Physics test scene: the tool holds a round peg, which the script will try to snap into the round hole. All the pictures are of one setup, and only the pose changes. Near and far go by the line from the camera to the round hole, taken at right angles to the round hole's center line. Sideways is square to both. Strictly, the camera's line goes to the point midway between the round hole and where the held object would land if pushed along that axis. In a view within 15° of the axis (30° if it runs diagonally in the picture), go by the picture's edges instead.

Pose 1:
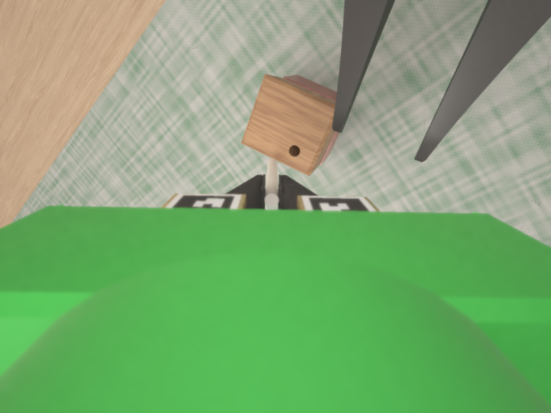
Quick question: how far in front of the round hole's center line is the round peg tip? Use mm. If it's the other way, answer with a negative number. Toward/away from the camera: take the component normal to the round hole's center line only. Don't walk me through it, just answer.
-12.0
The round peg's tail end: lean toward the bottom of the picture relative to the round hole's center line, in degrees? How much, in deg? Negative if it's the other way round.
9.5
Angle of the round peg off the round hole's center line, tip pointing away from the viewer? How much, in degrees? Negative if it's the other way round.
15.0

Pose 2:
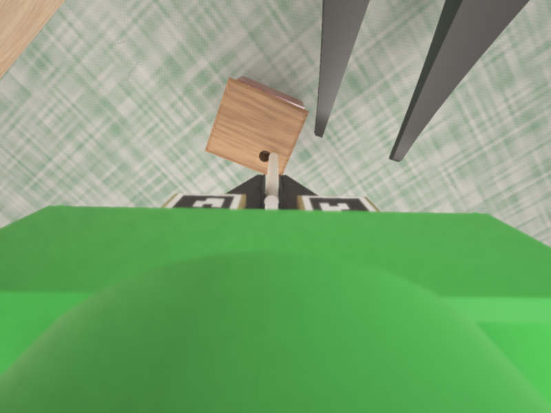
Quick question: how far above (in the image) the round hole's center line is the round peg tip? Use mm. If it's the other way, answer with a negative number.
-0.3
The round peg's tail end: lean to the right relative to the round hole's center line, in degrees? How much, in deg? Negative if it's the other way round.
-0.5
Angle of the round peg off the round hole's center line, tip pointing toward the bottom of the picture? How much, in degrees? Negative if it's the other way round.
-2.6

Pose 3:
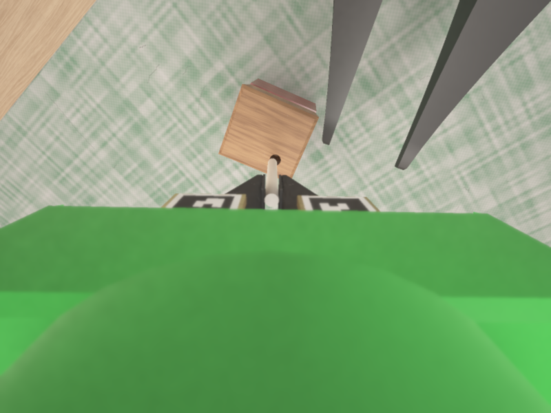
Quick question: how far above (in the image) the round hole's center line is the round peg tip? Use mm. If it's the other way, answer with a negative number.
-0.1
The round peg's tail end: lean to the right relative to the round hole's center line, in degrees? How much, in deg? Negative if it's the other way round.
3.6
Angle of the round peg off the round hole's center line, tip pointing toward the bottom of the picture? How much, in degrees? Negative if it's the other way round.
2.0

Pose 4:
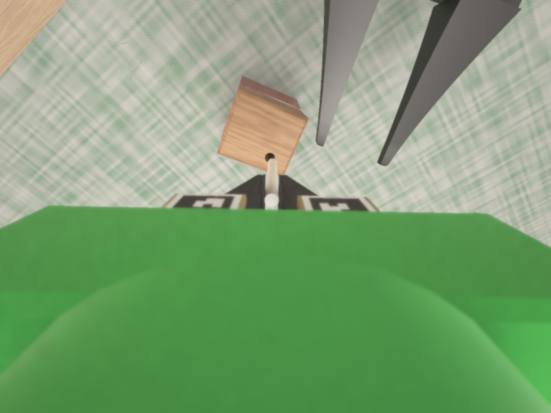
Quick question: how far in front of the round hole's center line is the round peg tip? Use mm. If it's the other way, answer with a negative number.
4.2
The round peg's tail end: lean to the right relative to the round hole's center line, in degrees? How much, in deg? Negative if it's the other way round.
-2.8
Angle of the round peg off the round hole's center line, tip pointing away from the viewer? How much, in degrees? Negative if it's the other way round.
6.7

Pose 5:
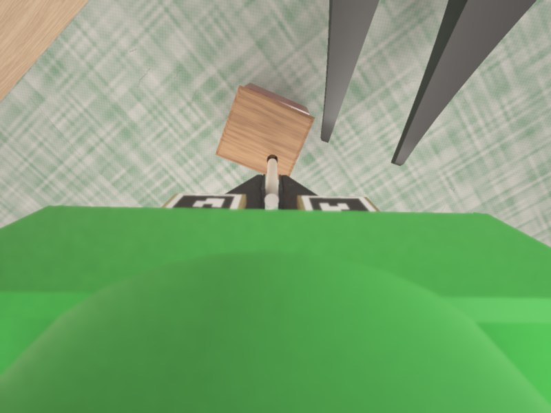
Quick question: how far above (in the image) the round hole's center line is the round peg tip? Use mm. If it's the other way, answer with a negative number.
0.0
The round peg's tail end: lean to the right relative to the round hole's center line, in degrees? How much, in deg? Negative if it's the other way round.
0.0
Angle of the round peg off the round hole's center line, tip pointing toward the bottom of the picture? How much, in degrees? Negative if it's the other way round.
0.0

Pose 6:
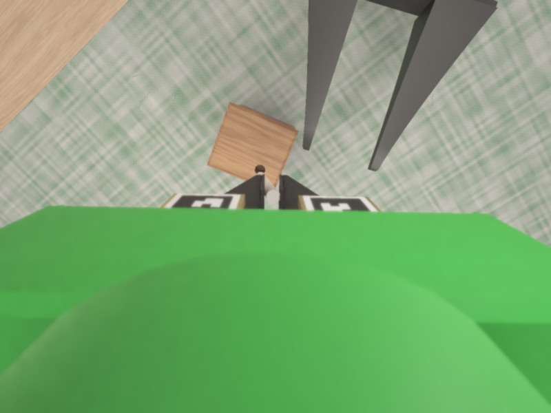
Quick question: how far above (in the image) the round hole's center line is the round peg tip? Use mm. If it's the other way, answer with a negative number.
-1.2
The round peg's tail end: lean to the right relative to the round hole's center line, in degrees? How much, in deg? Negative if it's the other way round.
6.0
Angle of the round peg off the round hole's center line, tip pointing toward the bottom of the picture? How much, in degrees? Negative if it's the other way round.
1.7
